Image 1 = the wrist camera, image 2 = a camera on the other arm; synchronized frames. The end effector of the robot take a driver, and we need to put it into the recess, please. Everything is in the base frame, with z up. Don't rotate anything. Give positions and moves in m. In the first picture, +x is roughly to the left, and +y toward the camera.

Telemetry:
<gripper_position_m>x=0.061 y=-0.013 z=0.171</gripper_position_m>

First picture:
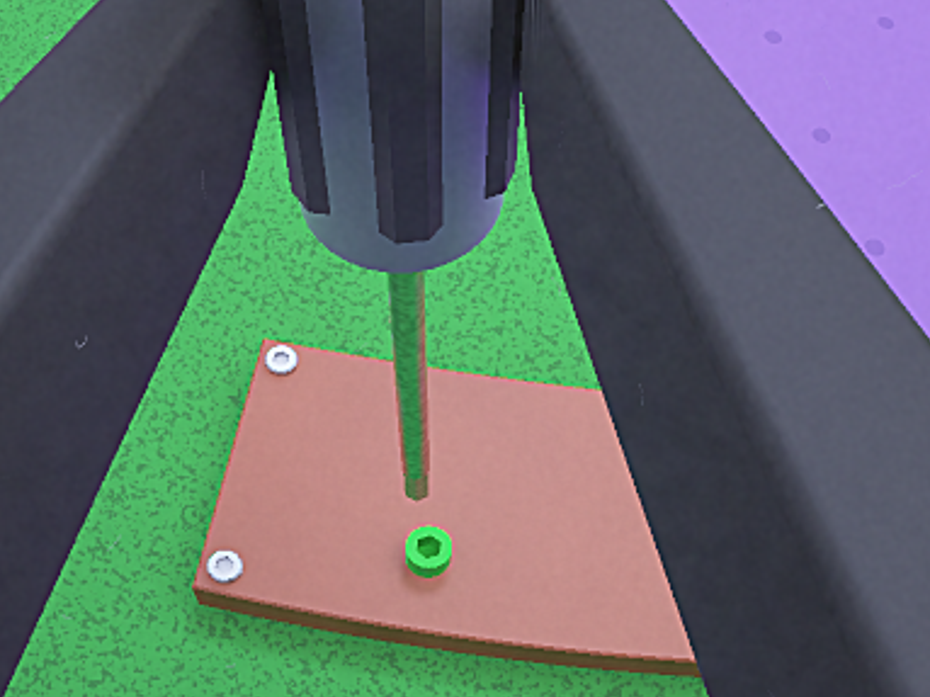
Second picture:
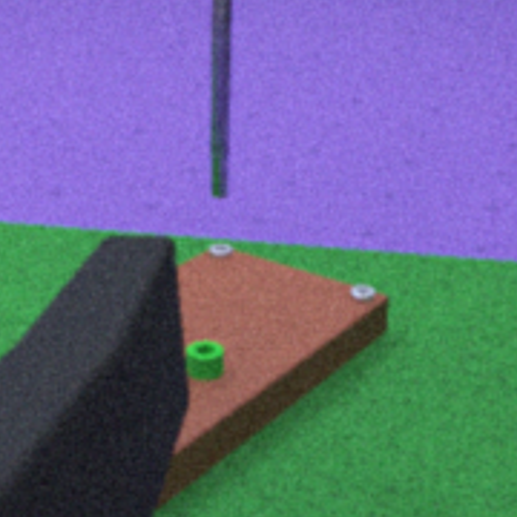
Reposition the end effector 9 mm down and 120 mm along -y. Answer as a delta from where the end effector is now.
x=0.000 y=-0.120 z=-0.009
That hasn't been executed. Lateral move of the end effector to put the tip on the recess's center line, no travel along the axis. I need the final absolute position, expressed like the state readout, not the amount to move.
x=0.059 y=-0.019 z=0.171
